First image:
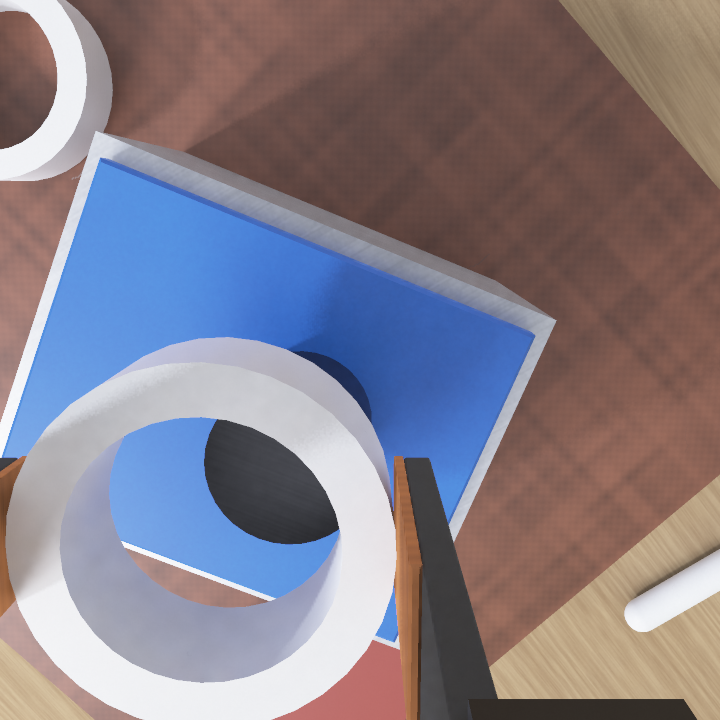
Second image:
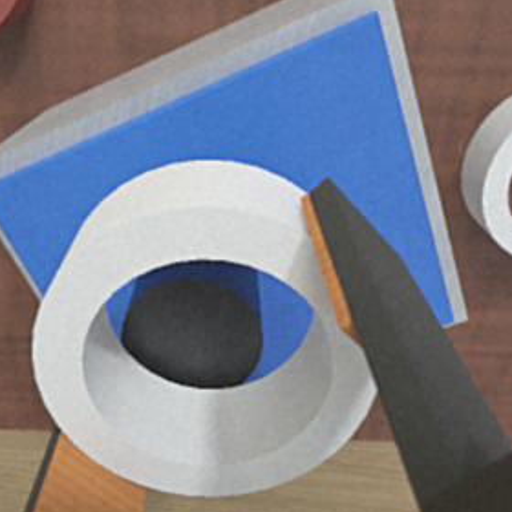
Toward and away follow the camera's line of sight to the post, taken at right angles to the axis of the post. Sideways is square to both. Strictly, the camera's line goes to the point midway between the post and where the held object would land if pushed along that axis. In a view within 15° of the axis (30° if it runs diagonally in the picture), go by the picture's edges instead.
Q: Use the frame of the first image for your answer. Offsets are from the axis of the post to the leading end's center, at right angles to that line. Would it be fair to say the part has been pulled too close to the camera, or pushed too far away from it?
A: pushed
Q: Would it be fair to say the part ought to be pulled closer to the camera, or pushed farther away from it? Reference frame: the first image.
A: pulled
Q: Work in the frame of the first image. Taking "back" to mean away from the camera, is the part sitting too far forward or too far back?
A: too far back
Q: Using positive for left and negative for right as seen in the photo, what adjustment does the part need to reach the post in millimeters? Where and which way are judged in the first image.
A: -6.9 mm
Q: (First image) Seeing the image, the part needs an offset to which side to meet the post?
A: The right
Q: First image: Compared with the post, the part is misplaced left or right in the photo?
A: Left
